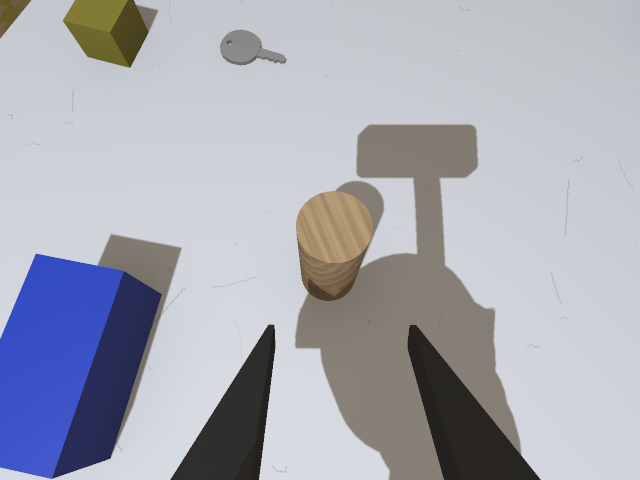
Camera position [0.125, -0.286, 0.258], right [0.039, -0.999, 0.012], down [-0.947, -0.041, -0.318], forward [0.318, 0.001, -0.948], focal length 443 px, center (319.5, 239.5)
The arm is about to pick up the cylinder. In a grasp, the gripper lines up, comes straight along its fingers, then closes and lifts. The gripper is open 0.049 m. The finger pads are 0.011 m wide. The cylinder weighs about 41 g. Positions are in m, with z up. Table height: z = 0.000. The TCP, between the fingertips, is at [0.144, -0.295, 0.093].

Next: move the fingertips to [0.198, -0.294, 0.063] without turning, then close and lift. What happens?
It's held firmly, and lifts cleanly.

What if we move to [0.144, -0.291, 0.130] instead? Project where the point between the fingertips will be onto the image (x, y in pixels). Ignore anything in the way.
[332, 319]

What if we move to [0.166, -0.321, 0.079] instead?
[403, 287]
